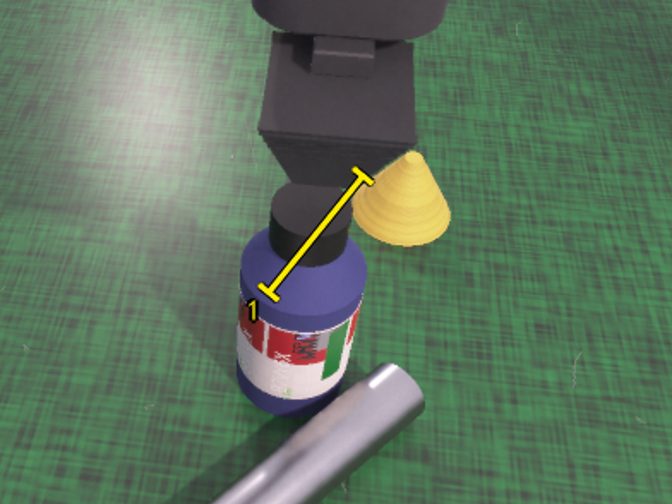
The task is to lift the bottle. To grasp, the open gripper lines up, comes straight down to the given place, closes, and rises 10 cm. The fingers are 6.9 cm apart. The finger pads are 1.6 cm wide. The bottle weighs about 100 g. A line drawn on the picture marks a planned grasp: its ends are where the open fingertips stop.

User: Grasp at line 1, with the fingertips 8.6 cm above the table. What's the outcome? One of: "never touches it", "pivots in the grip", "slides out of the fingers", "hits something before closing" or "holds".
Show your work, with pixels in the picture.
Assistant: Open fingertips: (268, 292) and (362, 176)
Way in: clear.
The fingers overlap it by 1.6 cm from their tips.
Width at the pads: 2.8 cm
Once gripped, the pads press on it head-on.
Weight: about 100 g
Center of mass: (297, 310), 0.1 cm horizontally from the middle of where it's gripped
The pads can hold that.
Answer: holds
